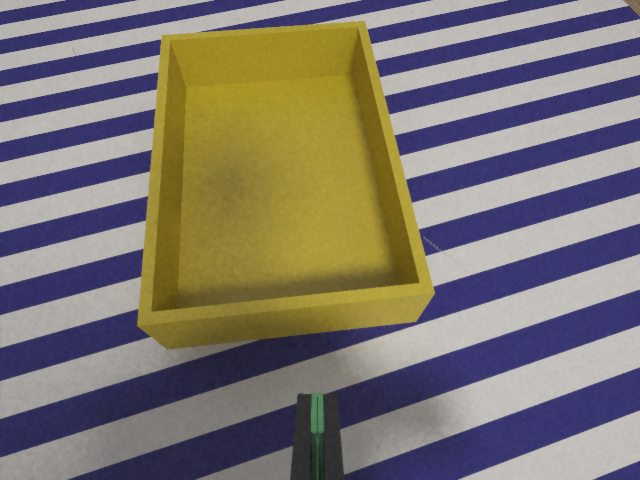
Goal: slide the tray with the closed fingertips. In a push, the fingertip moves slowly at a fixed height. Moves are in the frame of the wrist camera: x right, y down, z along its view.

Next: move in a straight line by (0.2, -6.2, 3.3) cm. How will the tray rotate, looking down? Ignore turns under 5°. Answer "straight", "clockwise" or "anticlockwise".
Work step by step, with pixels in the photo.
The push goes from (317, 419) to (324, 218).
In the photo, it goes mostly up.
The center of mass is at (278, 173). Projected to the push's height, it's at (276, 158).
The push's line passes right of the center of mass.
Pushing up, right of the center of mass, turns it counterclockwise.
Answer: anticlockwise

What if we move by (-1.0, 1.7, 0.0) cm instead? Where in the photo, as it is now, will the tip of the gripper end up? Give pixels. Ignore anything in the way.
(284, 477)

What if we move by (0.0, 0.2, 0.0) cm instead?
(317, 427)
